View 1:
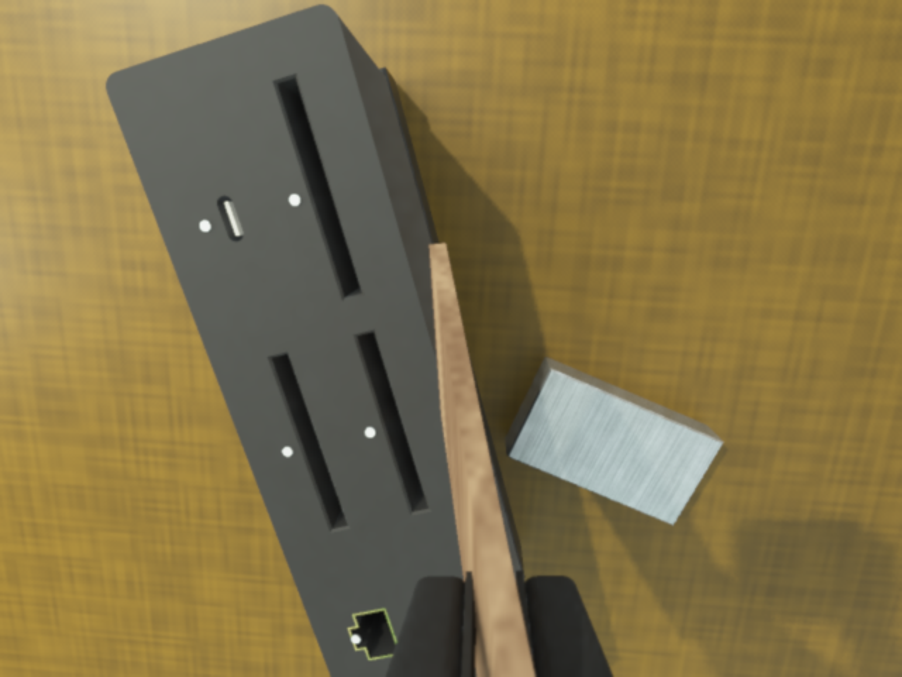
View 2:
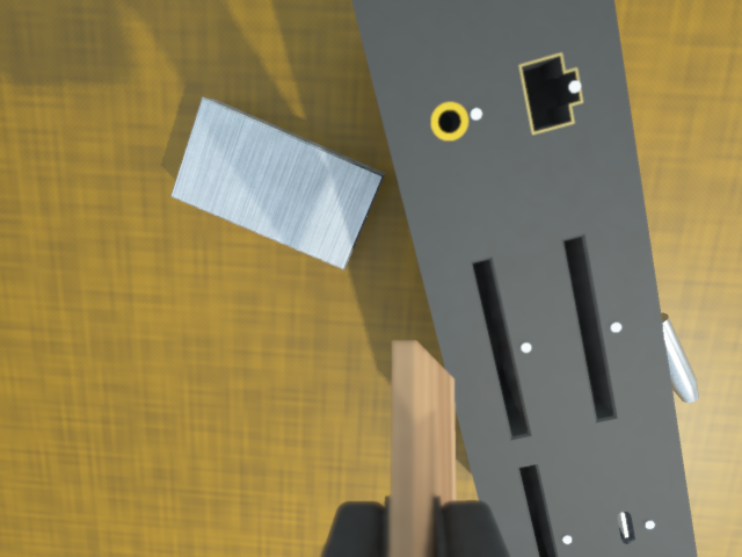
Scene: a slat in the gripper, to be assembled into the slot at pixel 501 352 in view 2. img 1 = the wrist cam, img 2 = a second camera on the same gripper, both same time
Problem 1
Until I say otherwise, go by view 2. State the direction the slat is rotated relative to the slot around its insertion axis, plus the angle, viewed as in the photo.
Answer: clockwise, 12.3°
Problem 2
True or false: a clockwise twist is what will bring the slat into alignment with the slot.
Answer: False
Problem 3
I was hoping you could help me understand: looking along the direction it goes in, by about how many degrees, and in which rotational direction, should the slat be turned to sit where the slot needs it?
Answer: 12.3° counterclockwise
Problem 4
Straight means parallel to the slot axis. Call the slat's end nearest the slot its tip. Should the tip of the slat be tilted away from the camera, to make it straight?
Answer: No
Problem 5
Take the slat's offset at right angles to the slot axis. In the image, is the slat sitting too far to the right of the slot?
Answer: No
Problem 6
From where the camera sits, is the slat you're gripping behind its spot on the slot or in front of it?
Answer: Behind
